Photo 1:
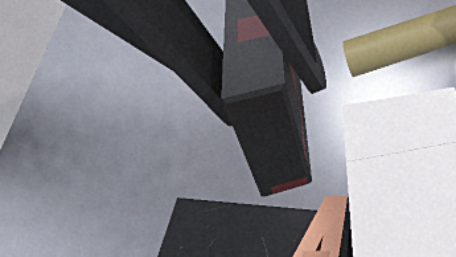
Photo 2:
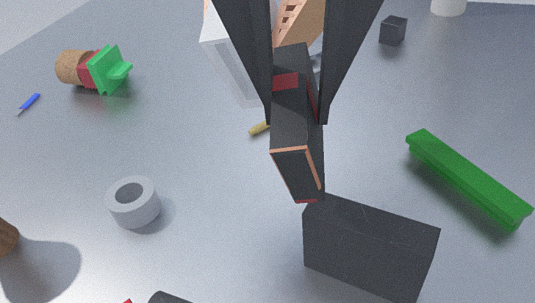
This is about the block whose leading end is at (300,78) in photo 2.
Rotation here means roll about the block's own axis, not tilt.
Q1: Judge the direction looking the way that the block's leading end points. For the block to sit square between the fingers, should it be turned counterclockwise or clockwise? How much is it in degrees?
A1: Clockwise, 12.4°
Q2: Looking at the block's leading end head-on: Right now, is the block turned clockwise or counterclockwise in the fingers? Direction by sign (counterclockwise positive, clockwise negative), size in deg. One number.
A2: -12.4
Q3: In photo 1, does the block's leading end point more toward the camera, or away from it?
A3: Toward
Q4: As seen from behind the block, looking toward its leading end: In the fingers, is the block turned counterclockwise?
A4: Yes
